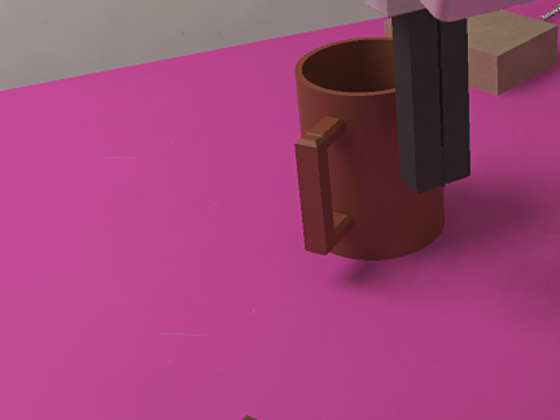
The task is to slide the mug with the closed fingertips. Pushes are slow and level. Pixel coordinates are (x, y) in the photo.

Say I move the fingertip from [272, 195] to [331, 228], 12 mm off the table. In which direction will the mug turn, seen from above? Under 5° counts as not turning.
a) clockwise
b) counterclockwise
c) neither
b
